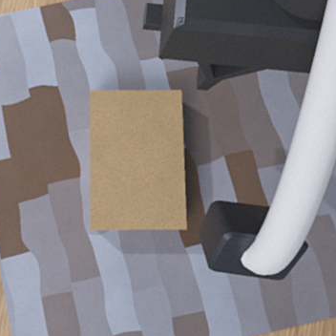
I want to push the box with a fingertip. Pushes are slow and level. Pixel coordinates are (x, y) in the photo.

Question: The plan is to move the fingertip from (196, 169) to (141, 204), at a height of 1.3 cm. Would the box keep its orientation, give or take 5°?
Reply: No.
